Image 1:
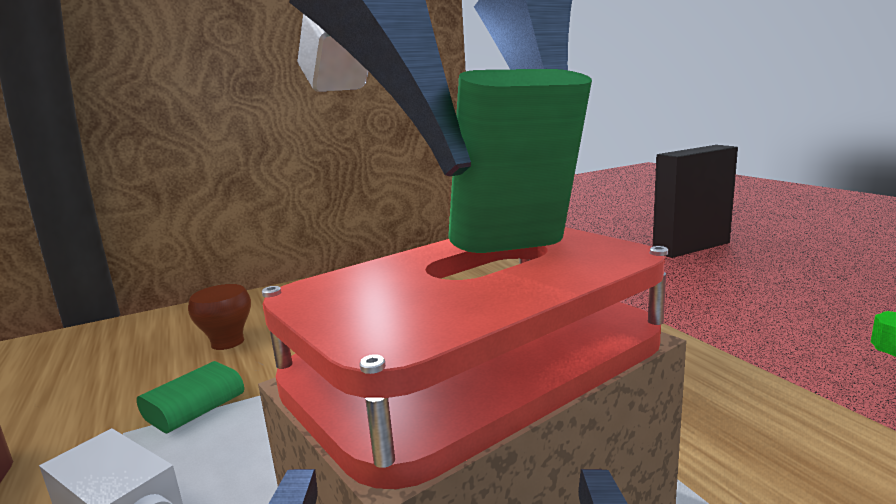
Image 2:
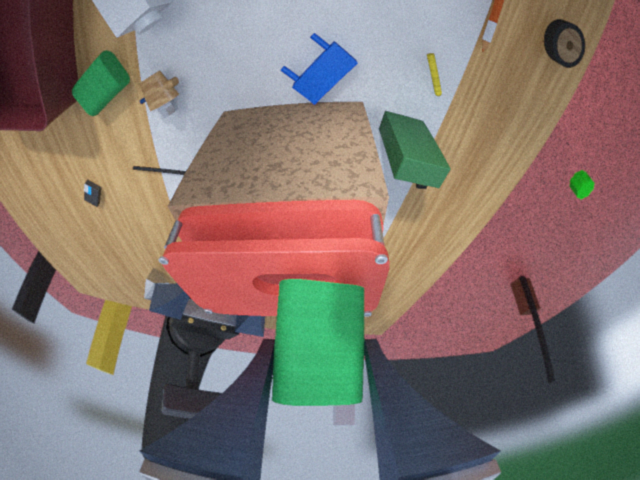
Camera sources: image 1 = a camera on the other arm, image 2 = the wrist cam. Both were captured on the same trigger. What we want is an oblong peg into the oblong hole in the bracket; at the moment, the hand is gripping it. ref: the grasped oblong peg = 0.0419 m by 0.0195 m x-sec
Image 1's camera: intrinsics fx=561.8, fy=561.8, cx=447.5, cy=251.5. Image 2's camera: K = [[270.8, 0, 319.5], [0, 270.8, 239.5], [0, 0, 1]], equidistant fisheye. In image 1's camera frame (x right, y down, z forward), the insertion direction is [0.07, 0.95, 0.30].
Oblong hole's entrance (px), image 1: [488, 258]
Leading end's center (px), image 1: [506, 235]
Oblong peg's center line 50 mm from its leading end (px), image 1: [524, 92]
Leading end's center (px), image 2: [322, 286]
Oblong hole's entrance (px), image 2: [296, 285]
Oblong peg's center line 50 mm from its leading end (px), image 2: [318, 392]
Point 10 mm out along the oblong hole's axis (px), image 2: [295, 303]
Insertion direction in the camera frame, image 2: [0.01, -0.79, 0.62]
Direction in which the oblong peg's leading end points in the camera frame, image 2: [0.04, -0.92, 0.39]
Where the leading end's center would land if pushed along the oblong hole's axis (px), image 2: [322, 279]
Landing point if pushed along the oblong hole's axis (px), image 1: [507, 245]
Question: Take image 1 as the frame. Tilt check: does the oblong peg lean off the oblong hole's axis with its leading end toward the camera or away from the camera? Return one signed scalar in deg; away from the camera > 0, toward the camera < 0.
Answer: 12.8
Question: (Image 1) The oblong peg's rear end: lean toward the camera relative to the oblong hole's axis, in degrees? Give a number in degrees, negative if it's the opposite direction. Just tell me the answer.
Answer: 12.8
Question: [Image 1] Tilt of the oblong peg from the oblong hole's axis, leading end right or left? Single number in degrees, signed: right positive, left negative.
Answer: -8.0
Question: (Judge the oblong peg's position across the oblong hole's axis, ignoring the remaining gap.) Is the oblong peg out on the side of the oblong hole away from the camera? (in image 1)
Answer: Yes
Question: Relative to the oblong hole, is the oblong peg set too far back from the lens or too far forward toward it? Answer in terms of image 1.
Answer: Too far back from the lens, 13.4 mm.
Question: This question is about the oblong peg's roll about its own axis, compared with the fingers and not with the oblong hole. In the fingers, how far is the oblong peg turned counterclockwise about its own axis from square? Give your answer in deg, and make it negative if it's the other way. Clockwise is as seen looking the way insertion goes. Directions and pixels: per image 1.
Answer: -16.1
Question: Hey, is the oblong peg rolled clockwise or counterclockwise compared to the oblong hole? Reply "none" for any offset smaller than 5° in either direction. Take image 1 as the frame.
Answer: Clockwise
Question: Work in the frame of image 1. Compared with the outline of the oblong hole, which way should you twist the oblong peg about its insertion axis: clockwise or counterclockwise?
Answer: Twist it counterclockwise.
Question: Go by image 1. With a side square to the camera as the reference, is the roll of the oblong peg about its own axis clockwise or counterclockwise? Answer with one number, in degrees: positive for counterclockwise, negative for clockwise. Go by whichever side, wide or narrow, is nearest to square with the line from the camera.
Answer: 26.2
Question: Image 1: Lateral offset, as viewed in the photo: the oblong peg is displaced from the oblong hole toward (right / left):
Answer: Right
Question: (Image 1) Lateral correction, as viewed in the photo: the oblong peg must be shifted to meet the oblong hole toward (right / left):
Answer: Left
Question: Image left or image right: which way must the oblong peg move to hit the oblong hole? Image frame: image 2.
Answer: Image left
